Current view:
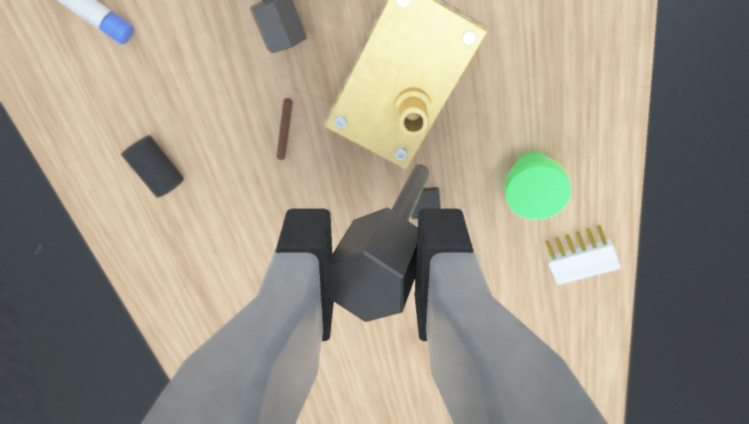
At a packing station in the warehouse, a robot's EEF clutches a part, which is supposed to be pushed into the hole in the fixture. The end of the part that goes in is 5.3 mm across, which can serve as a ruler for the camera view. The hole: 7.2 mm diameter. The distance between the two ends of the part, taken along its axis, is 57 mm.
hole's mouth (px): (413, 122)
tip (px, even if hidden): (421, 171)
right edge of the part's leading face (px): (427, 171)
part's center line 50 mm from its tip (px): (373, 270)
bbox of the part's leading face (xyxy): [414, 165, 427, 177]
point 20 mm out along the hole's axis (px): (414, 138)
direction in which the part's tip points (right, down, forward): [0.28, -0.49, 0.83]

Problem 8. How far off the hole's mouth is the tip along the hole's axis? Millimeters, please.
Can't tell exactly when looking along the axis: about 38 to 59 mm. A side view would settle it.
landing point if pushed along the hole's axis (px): (417, 129)
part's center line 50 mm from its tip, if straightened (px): (427, 253)

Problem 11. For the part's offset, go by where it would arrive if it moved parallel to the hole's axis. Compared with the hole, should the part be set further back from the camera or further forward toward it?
Further forward

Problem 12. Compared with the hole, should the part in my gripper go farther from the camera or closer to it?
It should go closer to the camera.

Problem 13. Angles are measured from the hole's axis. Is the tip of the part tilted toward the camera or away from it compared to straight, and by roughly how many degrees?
Toward the camera, 5°

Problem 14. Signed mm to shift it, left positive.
1 mm

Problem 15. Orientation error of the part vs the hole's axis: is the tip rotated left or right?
right

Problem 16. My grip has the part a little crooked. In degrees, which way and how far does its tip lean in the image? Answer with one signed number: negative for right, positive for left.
-14°
